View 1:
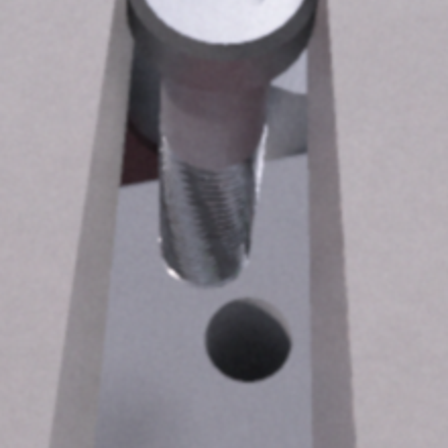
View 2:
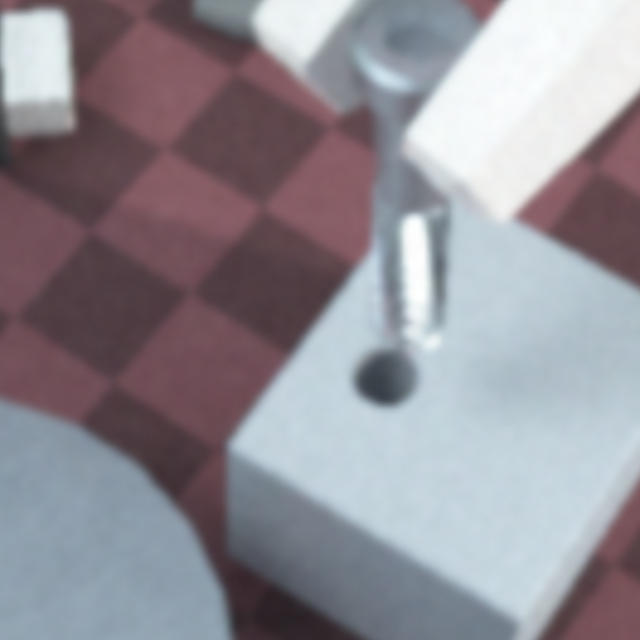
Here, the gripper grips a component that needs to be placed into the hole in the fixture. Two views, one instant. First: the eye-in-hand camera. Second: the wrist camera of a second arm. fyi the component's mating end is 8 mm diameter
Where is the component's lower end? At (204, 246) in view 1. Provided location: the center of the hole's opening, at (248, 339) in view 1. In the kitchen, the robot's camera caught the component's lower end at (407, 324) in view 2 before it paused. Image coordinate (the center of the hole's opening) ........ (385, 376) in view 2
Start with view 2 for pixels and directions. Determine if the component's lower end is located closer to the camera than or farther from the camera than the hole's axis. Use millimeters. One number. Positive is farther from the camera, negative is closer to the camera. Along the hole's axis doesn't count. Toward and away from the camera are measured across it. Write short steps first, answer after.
View 2: lower end at (407, 324), hole at (385, 376)
View 1: lower end at (204, 246), hole at (248, 339)
Let g be the gap along the axis, d the offset away from view 2's camera, and s the offset to the right in view 2
s ≈ 1.6 mm
In view 2 it looks 6.0 mm out along the axis: 0.47 g + 0.88 d - 0.01 s = 6.0
In view 1 it looks 8.0 mm out along the axis: 0.32 g - 0.82 d - 0.47 s = 8.0
Solving: g = 18.9 mm, d = -3.3 mm
=> -3.3
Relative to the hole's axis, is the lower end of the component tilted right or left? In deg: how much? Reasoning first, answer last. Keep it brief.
Lower end at (407, 324)
30 mm back along its center line: (414, 157)
If it were straight, that would be at (430, 172)
The difference has a component of 17.6 px left
At about 10.37 px/mm, that's 17.6 / 10.37 = 1.7 mm
Its back end leans asin(1.7 / 30) = 3° that way, so its lower end points right
=> 3° right
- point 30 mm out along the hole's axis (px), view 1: (237, 216)
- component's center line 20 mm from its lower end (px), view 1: (211, 151)
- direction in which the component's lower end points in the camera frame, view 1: [0.01, 0.52, 0.86]
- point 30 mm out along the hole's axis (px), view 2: (404, 243)
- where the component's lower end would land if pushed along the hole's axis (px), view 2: (394, 403)
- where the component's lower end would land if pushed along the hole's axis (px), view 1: (214, 320)
